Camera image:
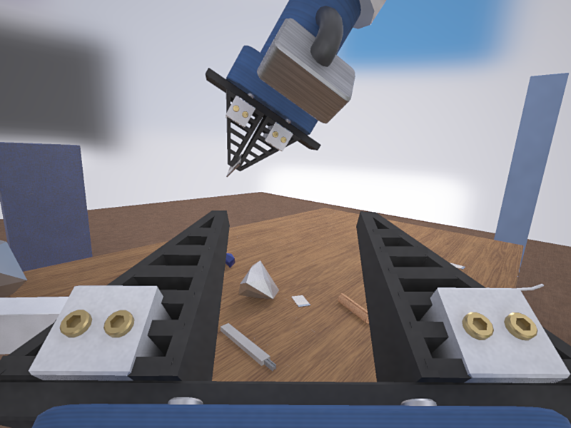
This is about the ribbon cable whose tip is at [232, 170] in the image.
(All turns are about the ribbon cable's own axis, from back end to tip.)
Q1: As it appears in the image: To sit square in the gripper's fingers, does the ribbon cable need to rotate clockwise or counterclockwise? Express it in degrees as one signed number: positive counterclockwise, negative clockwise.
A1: 12.3

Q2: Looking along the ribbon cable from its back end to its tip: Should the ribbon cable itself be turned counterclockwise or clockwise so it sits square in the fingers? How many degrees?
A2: Clockwise, 12.3°

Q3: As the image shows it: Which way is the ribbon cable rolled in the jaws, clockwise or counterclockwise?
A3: Clockwise

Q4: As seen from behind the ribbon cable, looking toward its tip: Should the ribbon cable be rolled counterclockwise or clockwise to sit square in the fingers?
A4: Clockwise
